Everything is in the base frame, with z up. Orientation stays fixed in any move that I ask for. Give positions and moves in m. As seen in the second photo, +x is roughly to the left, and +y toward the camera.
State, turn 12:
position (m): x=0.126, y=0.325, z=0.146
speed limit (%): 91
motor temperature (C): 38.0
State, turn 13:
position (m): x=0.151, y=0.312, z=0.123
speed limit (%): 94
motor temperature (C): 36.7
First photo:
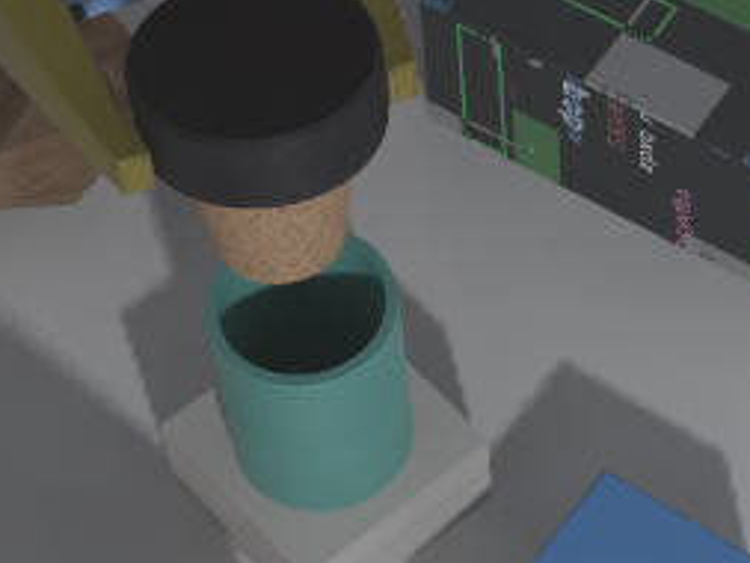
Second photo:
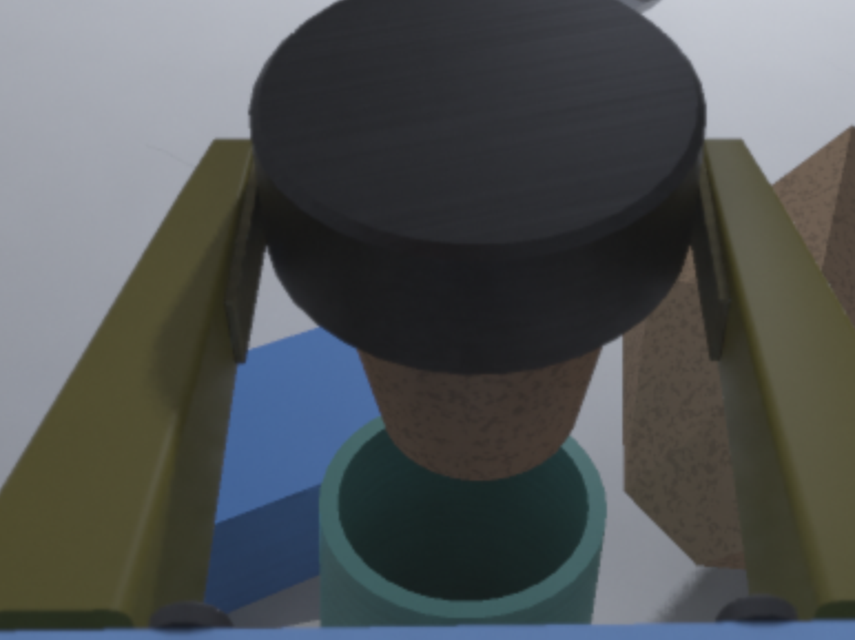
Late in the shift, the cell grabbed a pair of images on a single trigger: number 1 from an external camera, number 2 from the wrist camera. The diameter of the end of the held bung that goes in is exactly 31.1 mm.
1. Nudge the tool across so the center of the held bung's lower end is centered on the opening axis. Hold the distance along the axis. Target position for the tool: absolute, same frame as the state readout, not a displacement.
x=0.152, y=0.309, z=0.123
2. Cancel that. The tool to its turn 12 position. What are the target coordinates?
x=0.126, y=0.325, z=0.146
